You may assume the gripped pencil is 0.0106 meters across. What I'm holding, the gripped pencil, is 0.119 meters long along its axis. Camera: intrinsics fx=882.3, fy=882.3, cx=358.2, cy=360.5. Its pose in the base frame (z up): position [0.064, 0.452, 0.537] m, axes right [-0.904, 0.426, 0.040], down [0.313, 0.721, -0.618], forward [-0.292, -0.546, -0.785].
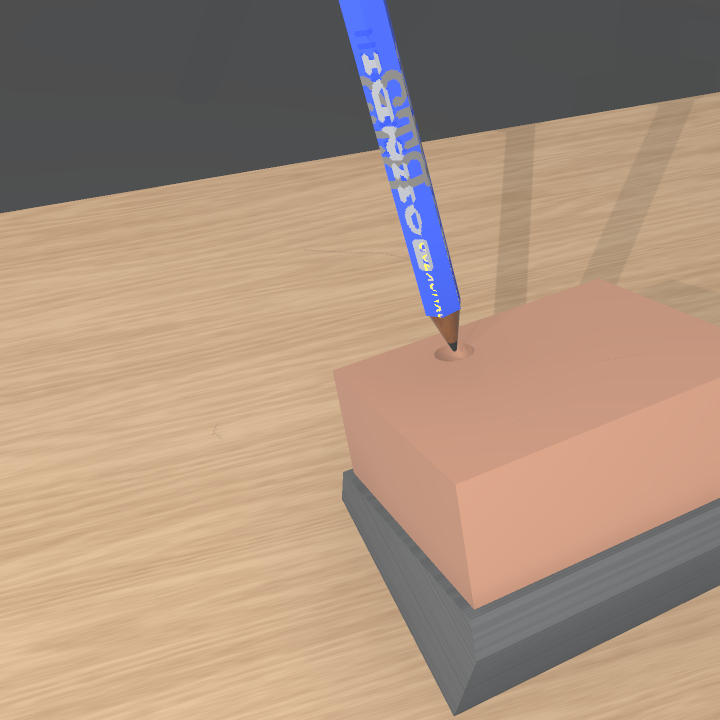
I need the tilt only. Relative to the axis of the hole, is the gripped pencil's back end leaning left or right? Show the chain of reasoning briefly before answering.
Leading end at (454, 350)
50 mm back along its center line: (409, 180)
If it were straight, that would be at (429, 168)
The difference has a component of 20.5 px left
At about 4.14 px/mm, that's 20.5 / 4.14 = 5.0 mm
Its back end leans asin(5.0 / 50) = 6° that way, so its leading end points right
Answer: Left
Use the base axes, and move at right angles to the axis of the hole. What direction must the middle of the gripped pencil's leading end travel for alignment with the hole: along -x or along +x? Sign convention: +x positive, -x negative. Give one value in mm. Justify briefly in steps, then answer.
Move right ≈ -0.2 mm, along [-0.90, 0.38, 0.21]
Move farther from the camera ≈ 1.5 mm, along [-0.43, -0.79, -0.44]
x: -0.2 × -0.9 + 1.5 × -0.43 = -0.5 mm
Answer: -0.5
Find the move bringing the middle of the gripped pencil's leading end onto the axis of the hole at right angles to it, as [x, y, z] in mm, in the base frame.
[-0.5, -1.3, -0.7]
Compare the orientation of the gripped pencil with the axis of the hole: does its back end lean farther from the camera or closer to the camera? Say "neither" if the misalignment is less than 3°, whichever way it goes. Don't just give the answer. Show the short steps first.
If it were straight, the gripped pencil would be seen about 65° from end-on
It's seen about 58° from end-on
Its back end leans 65 - 58 = 7° closer to the camera, so its leading end points farther from the camera
Answer: Closer
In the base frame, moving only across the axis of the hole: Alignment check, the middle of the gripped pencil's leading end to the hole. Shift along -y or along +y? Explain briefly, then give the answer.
Move right ≈ -0.2 mm, along [-0.90, 0.38, 0.21]
Move farther from the camera ≈ 1.5 mm, along [-0.43, -0.79, -0.44]
y: -0.2 × 0.38 + 1.5 × -0.79 = -1.3 mm
Answer: -y
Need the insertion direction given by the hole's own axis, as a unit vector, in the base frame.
[0.00, 0.48, -0.87]
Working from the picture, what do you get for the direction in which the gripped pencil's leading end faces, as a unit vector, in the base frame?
[-0.14, 0.42, -0.90]
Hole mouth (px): (454, 352)
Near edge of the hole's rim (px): (455, 360)
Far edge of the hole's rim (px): (453, 343)
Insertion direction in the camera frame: [0.17, 0.89, 0.42]
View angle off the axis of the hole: 65°
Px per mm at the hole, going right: 3.7
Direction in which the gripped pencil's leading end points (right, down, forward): [0.27, 0.81, 0.52]
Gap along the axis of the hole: 1.2 mm
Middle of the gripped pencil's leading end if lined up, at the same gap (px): (453, 348)
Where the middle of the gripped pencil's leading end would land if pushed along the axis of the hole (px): (455, 354)
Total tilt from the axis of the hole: 9°
